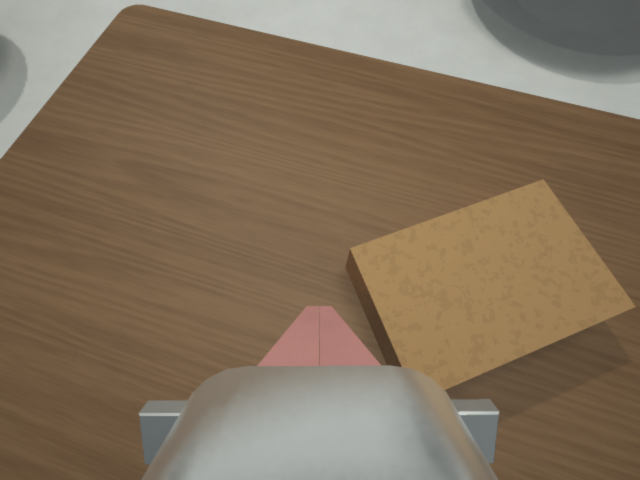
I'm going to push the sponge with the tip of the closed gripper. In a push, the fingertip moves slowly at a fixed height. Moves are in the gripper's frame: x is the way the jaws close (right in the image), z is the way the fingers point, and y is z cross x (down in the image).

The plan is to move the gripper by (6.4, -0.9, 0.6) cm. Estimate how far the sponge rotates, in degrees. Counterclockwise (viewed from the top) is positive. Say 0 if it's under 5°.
0
